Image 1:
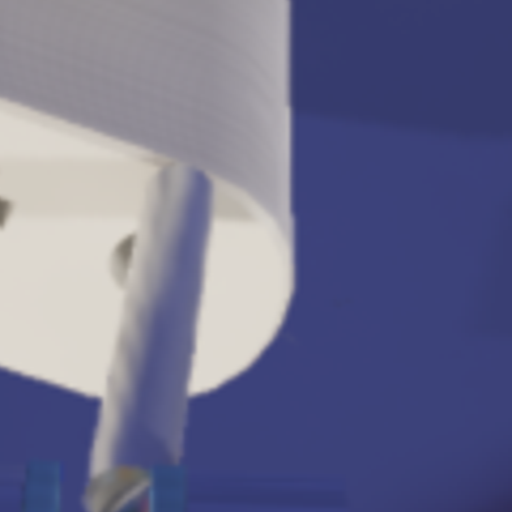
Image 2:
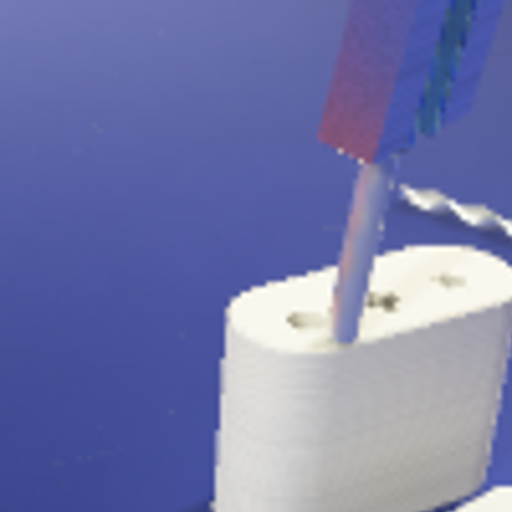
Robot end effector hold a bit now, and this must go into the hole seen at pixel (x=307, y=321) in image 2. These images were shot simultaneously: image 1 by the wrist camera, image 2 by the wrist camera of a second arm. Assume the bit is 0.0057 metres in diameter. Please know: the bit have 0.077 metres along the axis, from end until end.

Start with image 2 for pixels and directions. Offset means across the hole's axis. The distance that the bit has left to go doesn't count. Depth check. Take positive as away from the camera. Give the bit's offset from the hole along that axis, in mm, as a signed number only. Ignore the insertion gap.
-5.4
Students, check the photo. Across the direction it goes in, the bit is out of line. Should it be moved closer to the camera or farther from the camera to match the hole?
Farther
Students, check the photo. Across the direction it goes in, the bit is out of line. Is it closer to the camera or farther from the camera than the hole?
Closer
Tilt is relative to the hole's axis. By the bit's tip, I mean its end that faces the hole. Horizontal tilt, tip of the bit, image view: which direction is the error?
Left
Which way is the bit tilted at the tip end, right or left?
Left
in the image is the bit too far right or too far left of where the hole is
too far right
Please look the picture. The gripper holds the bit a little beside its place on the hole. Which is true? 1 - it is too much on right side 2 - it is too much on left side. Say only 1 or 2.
1
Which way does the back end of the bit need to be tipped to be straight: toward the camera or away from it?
The back end needs to be tipped toward the camera.
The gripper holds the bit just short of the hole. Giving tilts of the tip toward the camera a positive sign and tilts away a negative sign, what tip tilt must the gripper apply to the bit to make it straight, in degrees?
-1.7°
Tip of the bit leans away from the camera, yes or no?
No
